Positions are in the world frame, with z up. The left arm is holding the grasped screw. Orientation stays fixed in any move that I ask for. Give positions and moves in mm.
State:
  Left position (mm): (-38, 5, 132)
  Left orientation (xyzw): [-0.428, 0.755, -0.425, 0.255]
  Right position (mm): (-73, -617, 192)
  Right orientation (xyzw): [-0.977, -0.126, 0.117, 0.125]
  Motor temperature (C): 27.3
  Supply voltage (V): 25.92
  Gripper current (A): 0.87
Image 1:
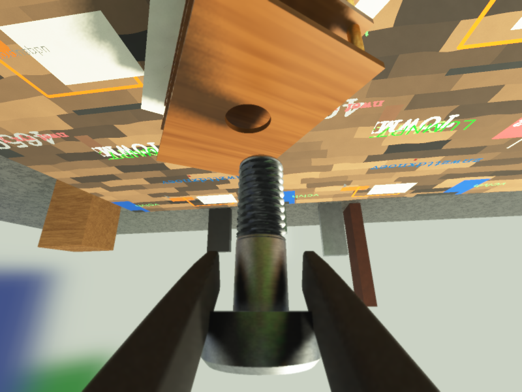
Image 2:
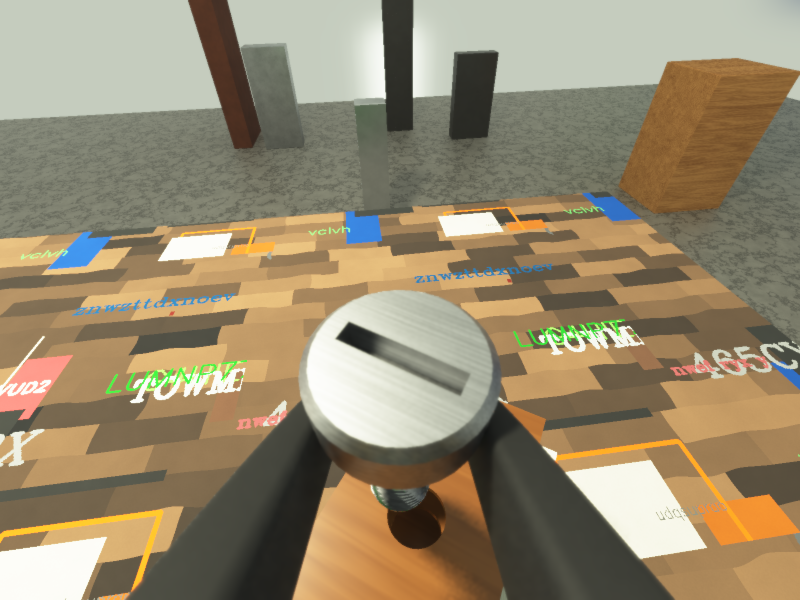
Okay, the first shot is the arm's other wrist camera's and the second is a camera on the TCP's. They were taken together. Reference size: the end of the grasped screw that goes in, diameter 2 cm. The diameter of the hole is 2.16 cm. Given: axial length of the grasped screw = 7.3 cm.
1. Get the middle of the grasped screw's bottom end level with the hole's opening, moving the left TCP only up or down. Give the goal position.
(-38, 5, 110)
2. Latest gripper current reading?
0.87 A
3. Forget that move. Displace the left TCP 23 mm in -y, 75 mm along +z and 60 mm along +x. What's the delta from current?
(60, -23, 75)
